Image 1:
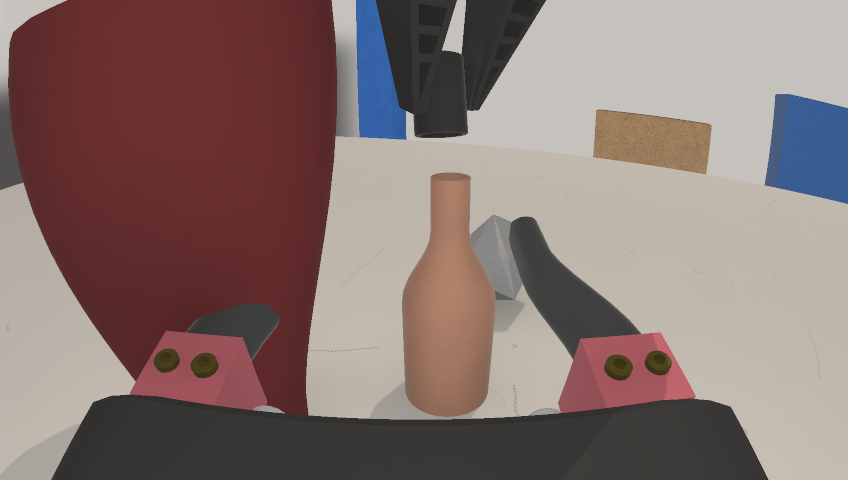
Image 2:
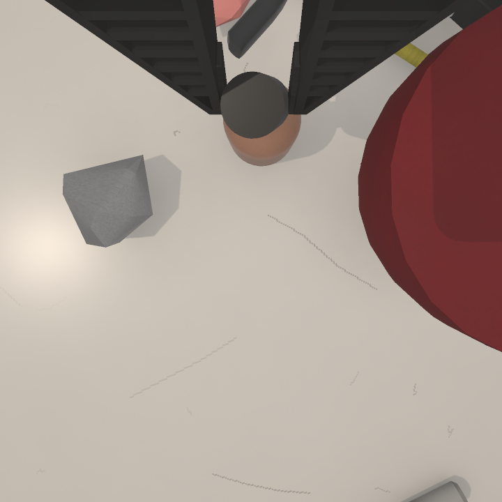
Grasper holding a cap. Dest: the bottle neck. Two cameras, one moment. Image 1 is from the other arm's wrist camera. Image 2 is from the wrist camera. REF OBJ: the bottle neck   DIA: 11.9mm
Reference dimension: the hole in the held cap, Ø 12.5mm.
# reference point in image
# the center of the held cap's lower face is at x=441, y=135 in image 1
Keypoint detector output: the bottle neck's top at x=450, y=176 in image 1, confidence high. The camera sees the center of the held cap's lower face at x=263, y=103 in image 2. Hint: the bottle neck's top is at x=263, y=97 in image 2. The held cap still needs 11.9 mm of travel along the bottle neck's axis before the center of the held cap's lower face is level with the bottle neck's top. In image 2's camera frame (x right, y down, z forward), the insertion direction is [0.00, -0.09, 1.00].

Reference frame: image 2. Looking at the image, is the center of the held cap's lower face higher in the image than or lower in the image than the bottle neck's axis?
Lower
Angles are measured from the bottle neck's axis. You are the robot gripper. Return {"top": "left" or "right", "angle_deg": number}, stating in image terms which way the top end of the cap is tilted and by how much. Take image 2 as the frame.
{"top": "left", "angle_deg": 7.1}
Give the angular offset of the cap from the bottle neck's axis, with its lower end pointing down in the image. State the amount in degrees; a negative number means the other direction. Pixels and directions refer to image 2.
-11.9
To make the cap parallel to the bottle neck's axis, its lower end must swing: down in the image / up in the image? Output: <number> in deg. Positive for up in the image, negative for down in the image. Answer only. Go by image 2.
-11.9
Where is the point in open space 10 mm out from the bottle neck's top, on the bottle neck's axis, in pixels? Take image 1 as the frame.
x=450, y=142
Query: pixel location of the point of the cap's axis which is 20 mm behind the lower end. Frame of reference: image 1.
x=437, y=70
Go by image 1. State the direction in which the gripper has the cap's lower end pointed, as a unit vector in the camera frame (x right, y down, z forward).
[0.05, 0.99, 0.12]
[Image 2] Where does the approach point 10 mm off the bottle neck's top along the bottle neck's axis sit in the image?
x=263, y=90
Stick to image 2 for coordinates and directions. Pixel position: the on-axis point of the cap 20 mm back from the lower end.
x=254, y=105
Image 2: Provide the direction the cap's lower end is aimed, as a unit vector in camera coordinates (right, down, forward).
[0.12, -0.29, 0.95]
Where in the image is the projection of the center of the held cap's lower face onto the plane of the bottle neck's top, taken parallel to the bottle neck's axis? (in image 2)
x=262, y=111
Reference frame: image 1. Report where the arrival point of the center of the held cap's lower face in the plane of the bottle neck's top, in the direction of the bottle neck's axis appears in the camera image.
x=441, y=174
